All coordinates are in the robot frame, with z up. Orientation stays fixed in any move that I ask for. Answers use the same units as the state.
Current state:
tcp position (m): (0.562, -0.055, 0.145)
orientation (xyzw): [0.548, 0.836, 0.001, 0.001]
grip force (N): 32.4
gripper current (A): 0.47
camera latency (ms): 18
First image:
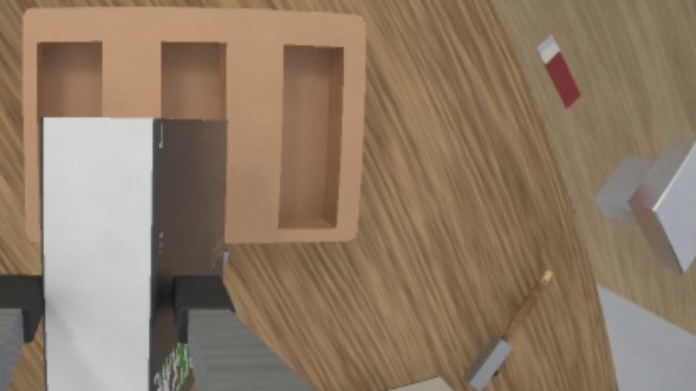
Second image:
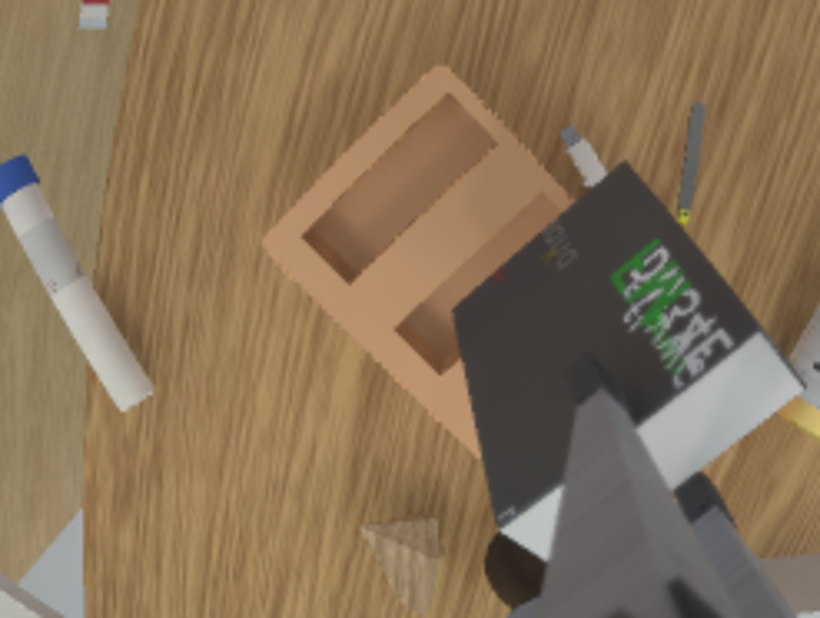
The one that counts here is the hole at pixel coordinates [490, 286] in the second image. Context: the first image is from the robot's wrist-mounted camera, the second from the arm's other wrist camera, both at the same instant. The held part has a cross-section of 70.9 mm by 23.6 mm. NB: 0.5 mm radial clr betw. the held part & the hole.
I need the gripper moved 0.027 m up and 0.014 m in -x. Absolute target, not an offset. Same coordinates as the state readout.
(0.548, -0.055, 0.172)
